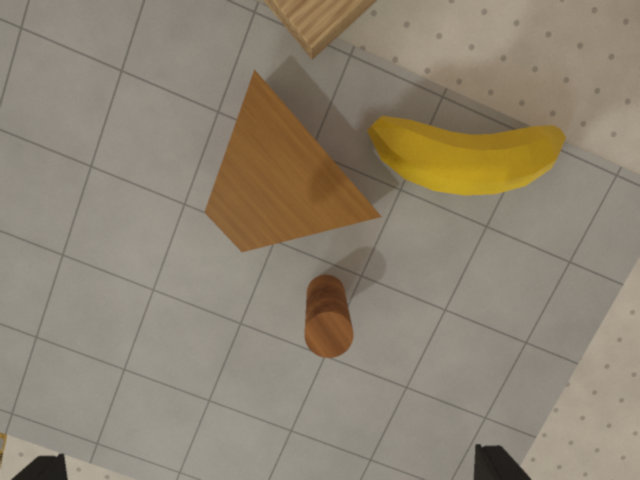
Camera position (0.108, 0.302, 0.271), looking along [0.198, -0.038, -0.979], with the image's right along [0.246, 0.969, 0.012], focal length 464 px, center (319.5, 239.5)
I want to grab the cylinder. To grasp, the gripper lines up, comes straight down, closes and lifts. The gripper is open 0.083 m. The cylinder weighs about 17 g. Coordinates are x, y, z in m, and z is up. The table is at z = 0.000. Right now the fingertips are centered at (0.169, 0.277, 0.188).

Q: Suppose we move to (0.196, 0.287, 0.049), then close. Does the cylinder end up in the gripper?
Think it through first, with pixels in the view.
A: Open fingertips: (248, 325) and (411, 321)
Their height above the table: 0.049 m
Way in: clear.
The fingers overlap it by 0.015 m from their tips.
Width at the pads: 0.023 m
Once gripped, the pads press on it head-on.
Weight: about 17 g
Center of mass: (327, 311), 0.000 m horizontally from the middle of where it's gripped
The pads can hold that.
Answer: Yes
